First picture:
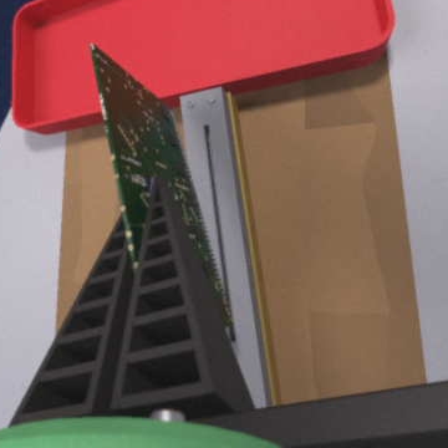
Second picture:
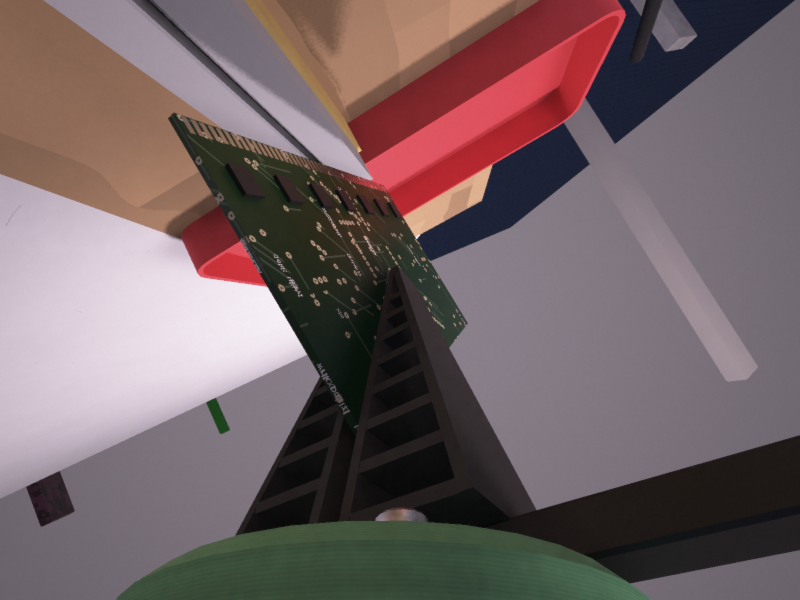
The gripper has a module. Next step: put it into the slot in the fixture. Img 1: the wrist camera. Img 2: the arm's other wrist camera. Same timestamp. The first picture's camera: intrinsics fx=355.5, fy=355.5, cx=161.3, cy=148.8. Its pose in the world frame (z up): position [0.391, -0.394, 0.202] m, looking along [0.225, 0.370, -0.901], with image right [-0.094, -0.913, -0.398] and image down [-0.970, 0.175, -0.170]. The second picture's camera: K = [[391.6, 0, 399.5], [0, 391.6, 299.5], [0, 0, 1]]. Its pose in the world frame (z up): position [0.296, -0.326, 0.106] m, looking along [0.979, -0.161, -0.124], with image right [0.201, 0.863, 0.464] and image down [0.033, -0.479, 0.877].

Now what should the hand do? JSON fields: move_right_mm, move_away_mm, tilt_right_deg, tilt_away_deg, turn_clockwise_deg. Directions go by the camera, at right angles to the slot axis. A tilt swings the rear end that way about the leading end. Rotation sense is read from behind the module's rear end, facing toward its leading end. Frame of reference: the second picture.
{"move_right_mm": -7.0, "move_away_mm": -9.5, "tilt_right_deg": -4, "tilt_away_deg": -5, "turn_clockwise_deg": 11}
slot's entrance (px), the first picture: (218, 226)
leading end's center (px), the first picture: (197, 204)
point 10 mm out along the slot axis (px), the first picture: (213, 227)
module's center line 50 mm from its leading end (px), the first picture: (143, 186)
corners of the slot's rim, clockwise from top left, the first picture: (204, 130), (208, 129), (235, 336), (230, 336)
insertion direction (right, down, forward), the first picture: [0.40, 0.17, 0.90]
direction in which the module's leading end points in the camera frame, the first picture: [0.44, 0.25, 0.86]
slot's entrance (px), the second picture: (266, 116)
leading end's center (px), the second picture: (319, 164)
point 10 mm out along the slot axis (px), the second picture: (281, 147)
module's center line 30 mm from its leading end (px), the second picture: (372, 252)
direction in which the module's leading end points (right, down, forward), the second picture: [-0.52, -0.86, 0.04]
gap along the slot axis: 13.9 mm
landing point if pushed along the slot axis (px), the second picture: (298, 125)
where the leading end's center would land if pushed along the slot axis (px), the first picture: (206, 205)
